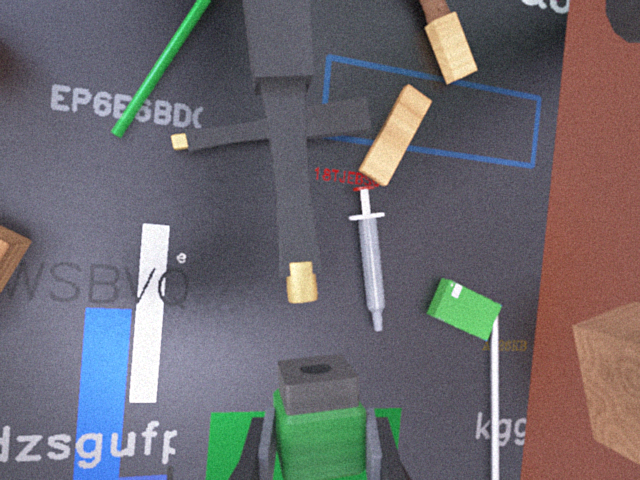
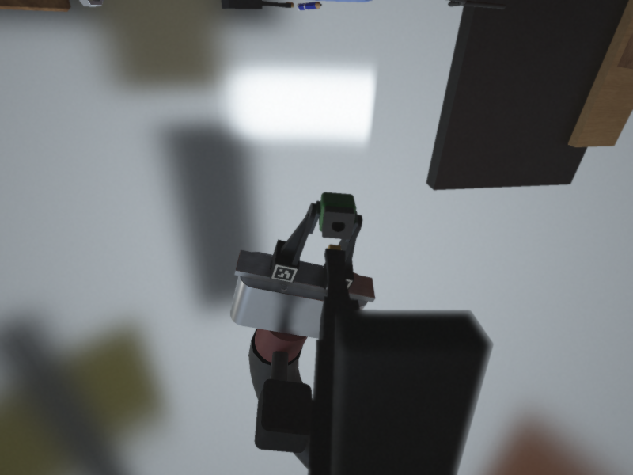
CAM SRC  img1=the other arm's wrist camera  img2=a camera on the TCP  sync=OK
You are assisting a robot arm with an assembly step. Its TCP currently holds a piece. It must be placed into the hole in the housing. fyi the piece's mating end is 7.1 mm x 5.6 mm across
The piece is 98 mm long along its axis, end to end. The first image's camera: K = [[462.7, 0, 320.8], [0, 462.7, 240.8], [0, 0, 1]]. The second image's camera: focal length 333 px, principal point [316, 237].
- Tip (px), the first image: [303, 300]
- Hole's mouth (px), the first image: [315, 368]
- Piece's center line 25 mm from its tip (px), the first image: [293, 197]
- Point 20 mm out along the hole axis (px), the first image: [312, 290]
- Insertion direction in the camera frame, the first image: [0.04, 1.00, 0.09]
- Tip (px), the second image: [334, 247]
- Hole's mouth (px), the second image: [338, 226]
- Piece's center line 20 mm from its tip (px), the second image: [335, 267]
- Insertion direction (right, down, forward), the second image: [-0.01, -0.55, 0.84]
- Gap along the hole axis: 18.2 mm
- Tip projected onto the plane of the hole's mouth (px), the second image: [332, 230]
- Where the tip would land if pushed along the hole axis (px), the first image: [306, 374]

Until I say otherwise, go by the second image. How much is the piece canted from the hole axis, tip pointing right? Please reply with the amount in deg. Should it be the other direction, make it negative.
1

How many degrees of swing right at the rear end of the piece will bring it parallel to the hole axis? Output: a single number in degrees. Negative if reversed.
1

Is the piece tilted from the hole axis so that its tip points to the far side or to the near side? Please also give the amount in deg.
Far side, 6°

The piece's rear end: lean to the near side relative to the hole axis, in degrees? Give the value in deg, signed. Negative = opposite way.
6

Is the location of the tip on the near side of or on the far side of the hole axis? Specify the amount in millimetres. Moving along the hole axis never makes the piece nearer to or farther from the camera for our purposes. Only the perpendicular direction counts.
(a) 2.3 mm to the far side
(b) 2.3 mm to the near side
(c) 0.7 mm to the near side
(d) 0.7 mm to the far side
a

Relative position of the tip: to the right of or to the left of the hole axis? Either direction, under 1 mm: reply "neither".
Left

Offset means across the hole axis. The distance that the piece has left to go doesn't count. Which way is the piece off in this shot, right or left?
It's off to the left.

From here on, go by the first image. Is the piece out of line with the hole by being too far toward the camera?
Yes

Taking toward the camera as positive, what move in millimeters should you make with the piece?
-3.5 mm
